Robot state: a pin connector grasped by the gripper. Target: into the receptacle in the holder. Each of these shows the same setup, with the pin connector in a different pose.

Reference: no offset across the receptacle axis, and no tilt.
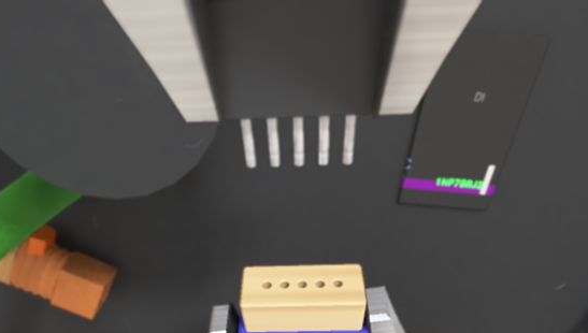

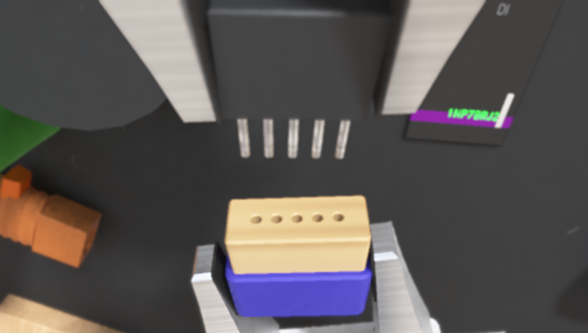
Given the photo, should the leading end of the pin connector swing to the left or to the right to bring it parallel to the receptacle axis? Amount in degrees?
4° right

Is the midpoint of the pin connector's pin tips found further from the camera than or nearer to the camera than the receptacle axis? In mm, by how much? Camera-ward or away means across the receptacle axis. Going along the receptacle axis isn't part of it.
2 mm further

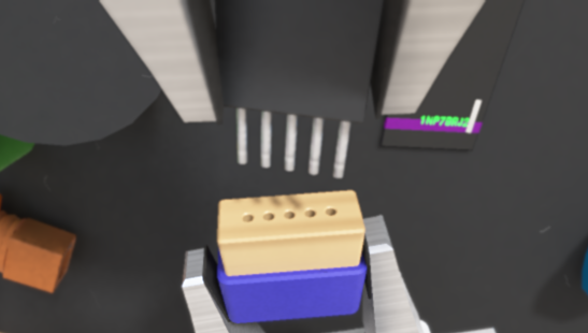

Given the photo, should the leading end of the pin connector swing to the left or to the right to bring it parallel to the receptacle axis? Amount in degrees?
5° right

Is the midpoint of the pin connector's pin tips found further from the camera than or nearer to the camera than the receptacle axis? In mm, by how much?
2 mm nearer

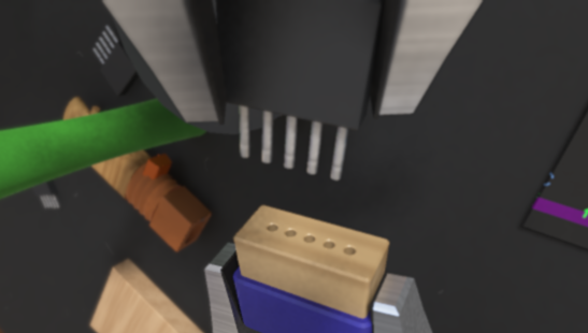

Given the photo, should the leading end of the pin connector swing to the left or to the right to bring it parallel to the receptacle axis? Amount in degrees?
6° right

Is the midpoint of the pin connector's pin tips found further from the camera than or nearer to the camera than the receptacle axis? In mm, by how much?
1 mm further

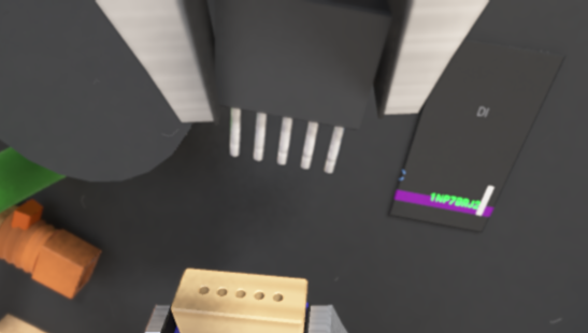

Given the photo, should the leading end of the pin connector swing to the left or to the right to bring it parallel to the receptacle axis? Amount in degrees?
7° right

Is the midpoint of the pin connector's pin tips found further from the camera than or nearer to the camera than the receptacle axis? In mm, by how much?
4 mm further
